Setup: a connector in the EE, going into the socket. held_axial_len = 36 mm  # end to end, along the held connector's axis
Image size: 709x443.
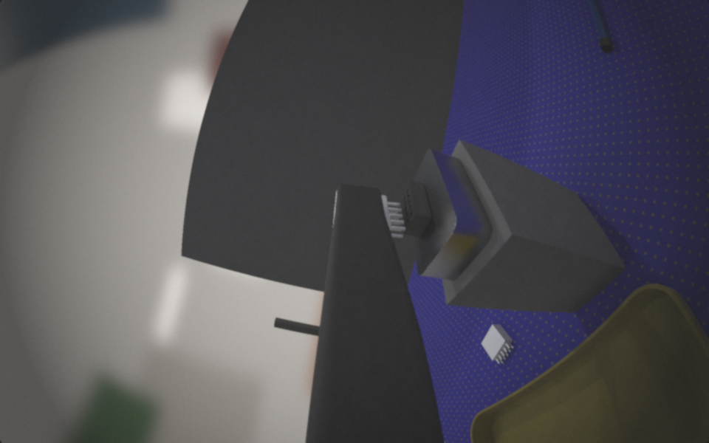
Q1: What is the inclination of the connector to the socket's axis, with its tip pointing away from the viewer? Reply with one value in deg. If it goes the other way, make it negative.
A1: -2
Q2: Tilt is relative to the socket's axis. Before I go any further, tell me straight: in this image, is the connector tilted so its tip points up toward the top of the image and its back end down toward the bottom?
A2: Yes
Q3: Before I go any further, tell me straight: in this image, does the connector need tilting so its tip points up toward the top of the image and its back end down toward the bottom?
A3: No
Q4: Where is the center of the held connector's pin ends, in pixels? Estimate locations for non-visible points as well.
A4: (401, 219)
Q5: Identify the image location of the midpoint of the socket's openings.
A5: (407, 205)
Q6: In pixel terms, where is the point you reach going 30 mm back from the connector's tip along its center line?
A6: (345, 214)
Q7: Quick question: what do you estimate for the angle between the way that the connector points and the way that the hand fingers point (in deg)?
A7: 90°
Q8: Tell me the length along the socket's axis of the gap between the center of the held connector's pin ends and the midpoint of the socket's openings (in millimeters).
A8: 2.2 mm
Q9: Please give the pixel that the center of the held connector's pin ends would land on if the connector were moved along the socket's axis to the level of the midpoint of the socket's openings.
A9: (404, 220)
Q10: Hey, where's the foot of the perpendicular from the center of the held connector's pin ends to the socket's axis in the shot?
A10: (403, 204)
